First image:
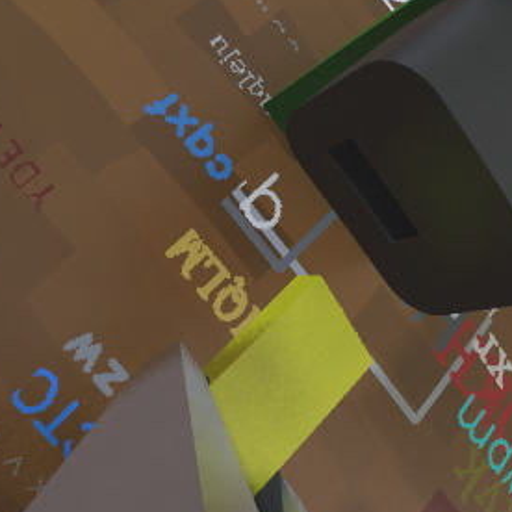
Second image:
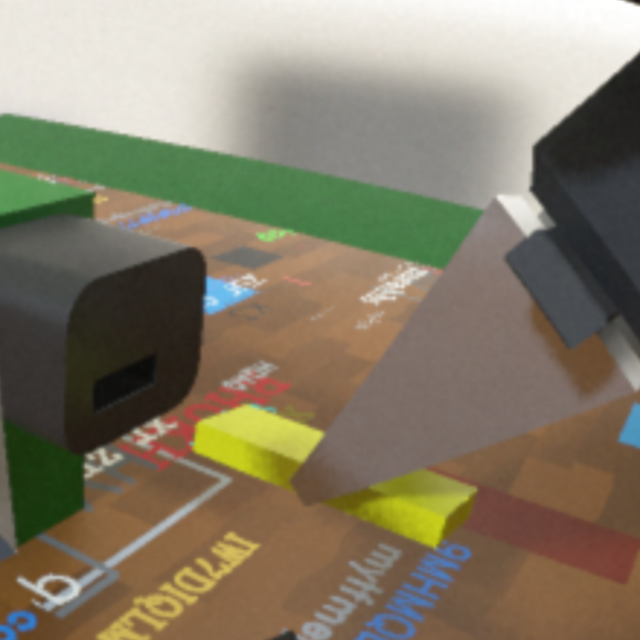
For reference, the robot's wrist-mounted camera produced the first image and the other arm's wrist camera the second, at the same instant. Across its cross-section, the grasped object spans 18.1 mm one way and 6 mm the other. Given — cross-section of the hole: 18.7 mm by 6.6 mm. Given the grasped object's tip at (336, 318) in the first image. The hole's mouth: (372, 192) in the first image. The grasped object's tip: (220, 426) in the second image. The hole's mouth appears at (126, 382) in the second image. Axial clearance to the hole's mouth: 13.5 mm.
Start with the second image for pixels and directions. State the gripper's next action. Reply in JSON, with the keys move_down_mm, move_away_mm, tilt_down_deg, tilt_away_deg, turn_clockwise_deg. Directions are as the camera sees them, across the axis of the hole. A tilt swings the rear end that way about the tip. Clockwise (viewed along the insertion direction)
{"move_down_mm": -1.4, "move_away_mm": -16.5, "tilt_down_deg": 0, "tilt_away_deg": 0, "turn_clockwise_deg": -9}
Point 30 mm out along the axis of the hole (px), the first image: (246, 314)
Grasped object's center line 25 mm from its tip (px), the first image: (235, 426)
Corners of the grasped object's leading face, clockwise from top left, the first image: (298, 275), (321, 274), (374, 361), (350, 358)
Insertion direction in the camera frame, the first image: [0.66, -0.64, 0.39]
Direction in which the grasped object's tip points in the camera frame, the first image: [0.66, -0.64, 0.39]
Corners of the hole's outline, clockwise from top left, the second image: (94, 381), (157, 352), (155, 383), (93, 414)
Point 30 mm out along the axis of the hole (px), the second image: (260, 434)
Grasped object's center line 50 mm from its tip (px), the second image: (453, 515)
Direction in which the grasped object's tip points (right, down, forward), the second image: [-0.79, -0.27, 0.55]
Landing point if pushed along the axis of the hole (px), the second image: (165, 405)
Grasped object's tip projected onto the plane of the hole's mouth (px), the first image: (383, 268)
